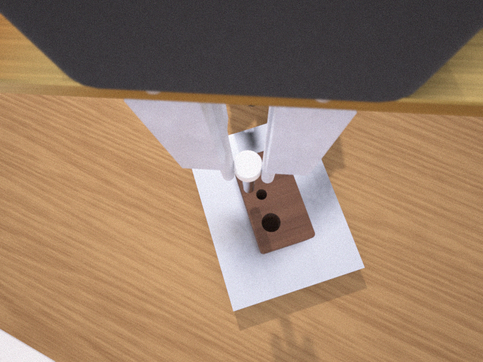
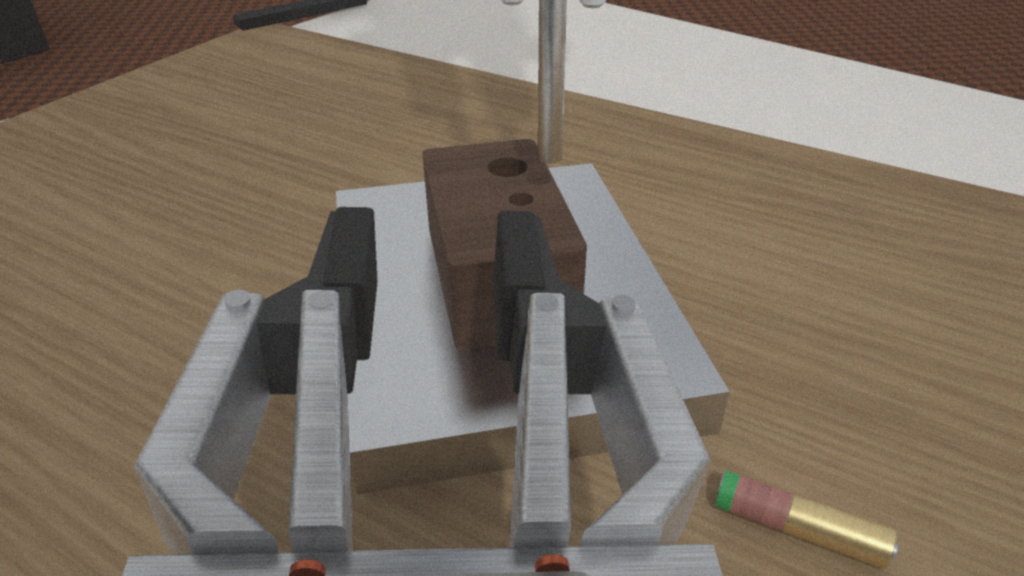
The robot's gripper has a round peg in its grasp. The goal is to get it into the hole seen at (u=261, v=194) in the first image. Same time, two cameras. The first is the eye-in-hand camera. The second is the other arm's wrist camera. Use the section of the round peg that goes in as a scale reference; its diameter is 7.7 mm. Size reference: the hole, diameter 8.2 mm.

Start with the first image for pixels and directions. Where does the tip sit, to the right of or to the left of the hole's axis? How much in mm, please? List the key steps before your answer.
Tip at (248, 187), hole at (261, 194)
Gap along the axis ≈ 16.0 mm
Pushed straight in, it lands at (249, 192)
Its miss has a component of 12.2 px left
Scale that way ≈ 1.34 px/mm
Offset = 12.2 / 1.34 = 9.1 mm
Final answer: Left, 9.1 mm
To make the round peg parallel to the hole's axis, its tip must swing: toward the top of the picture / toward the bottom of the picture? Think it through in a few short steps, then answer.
Tip at (248, 187)
50 mm back along its center line: (248, 171)
If it were straight, that would be at (247, 167)
The difference has a component of 3.4 px toward the bottom of the picture
At about 1.74 px/mm, that's 3.4 / 1.74 = 2.0 mm
Its tail end leans asin(2.0 / 50) = 2° that way, so its tip points toward the top of the picture
Final answer: Down
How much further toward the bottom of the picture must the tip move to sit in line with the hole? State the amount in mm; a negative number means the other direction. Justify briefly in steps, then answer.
Tip at (248, 187), hole at (261, 194)
Gap along the axis ≈ 16.0 mm
Pushed straight in, it lands at (249, 192)
Its miss has a component of 2.0 px toward the top of the picture
Scale that way ≈ 1.31 px/mm
Offset = 2.0 / 1.31 = 1.5 mm
Final answer: 1.5
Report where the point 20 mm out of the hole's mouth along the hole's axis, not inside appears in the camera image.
(262, 188)
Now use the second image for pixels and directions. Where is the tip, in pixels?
(549, 158)
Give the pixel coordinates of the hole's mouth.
(521, 199)
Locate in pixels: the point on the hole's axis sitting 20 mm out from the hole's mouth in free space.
(520, 142)
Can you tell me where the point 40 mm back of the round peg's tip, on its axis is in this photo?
(552, 25)
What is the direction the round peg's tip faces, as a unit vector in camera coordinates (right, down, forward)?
[0.01, 0.82, 0.58]
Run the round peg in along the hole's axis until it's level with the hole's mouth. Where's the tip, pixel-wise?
(548, 203)
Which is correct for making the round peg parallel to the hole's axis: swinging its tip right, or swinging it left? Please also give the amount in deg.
0°
